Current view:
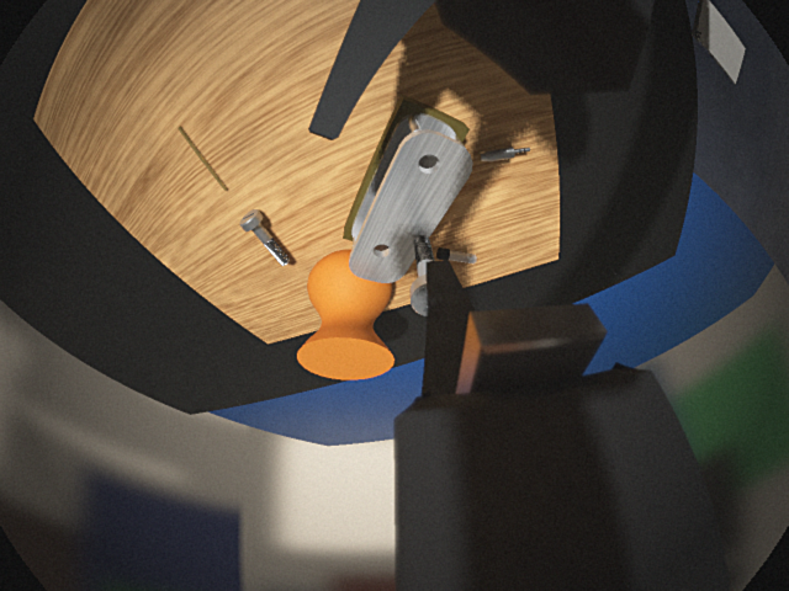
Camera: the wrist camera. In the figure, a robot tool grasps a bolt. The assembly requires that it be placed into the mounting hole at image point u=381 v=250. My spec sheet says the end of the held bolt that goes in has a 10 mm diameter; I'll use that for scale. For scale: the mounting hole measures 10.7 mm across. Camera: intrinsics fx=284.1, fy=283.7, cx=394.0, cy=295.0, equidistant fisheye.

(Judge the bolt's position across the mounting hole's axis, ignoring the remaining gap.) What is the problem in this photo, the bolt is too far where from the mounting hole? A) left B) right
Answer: B
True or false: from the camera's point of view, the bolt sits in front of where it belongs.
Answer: True
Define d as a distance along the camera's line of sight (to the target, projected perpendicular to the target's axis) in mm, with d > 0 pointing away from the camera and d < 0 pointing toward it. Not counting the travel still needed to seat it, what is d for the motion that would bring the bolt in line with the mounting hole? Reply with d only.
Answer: 7
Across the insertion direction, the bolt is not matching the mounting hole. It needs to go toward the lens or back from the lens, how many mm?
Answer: Back from the lens, 7 mm.
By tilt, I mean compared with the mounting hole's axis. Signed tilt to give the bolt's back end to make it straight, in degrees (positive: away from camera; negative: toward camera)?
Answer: +14°
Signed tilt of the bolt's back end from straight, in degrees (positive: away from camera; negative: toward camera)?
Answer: -14°
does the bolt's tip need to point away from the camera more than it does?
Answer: no
